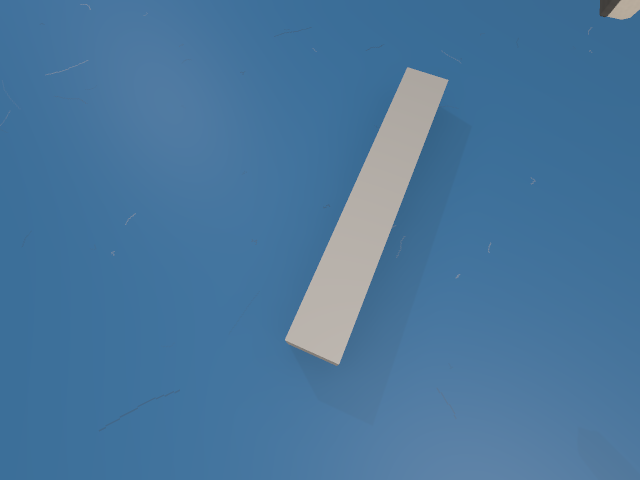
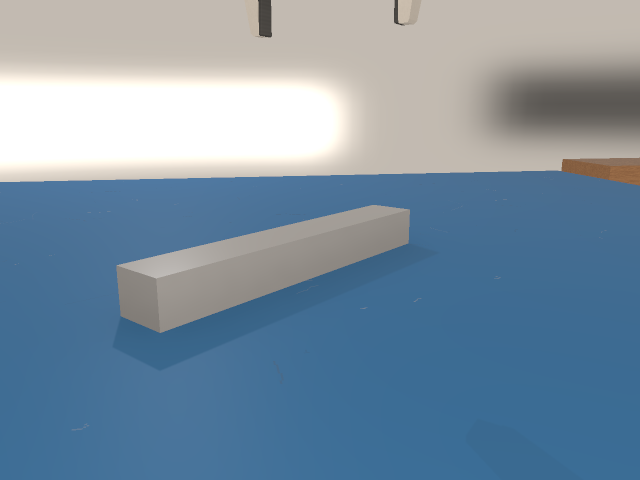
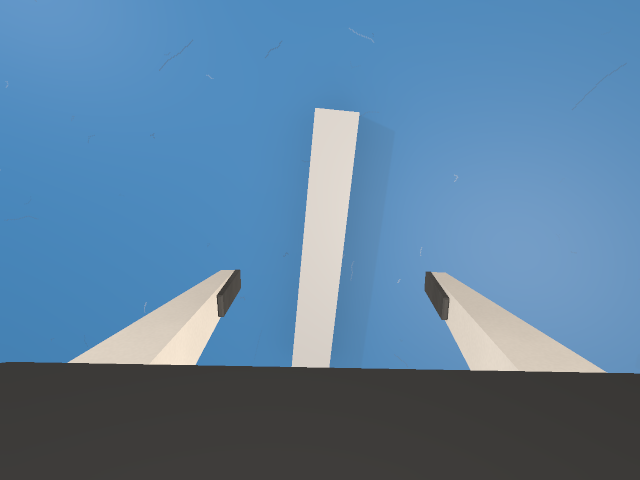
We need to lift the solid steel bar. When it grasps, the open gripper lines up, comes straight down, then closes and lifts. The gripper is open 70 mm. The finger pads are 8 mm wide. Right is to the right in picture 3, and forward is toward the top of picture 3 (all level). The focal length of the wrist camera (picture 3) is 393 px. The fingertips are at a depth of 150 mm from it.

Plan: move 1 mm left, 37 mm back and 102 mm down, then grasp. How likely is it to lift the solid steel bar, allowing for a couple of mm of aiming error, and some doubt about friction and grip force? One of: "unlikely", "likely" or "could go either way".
likely

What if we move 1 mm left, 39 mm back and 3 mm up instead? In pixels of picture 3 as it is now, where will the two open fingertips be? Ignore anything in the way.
(241, 373) and (417, 376)

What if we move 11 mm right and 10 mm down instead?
(272, 270) and (446, 272)
